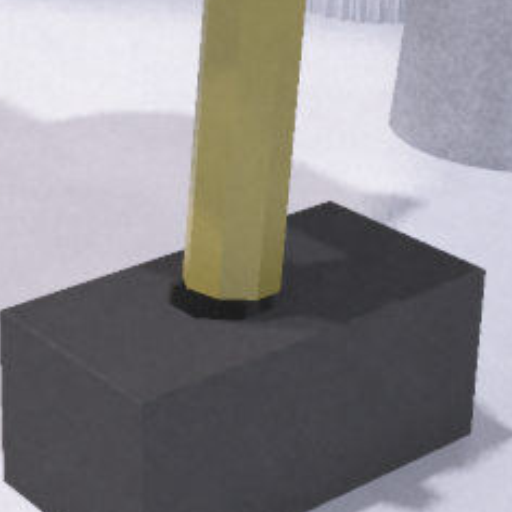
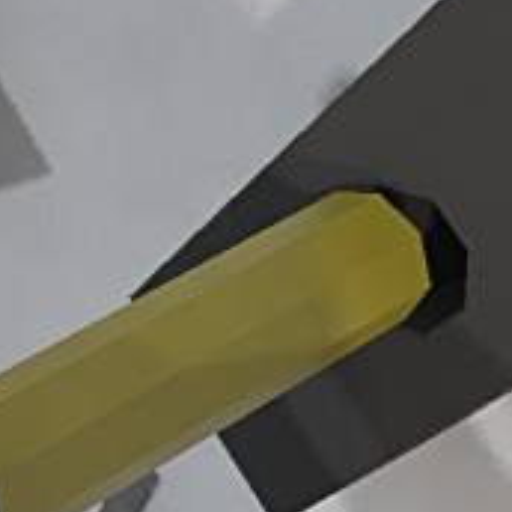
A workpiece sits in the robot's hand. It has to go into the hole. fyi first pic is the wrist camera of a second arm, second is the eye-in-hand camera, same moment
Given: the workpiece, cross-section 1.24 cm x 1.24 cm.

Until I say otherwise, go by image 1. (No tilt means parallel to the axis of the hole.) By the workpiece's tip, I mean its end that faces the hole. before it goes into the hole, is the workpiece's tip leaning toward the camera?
yes

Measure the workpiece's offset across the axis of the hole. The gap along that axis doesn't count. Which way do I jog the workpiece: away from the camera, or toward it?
away

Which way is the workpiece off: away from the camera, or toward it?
toward

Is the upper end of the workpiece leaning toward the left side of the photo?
No

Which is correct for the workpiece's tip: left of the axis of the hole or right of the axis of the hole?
right

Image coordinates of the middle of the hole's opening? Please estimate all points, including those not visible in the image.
(220,295)

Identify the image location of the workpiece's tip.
(230,282)

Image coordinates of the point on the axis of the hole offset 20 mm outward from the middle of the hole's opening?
(224,158)

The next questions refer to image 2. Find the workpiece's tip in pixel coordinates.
(370,255)

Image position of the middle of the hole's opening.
(400,263)

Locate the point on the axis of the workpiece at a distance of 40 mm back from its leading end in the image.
(41,442)

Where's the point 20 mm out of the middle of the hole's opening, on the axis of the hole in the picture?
(255,331)

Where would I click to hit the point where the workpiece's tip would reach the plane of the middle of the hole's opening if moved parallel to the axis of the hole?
(388,246)

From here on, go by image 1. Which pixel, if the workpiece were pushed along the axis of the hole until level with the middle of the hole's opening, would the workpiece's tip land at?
(230,300)
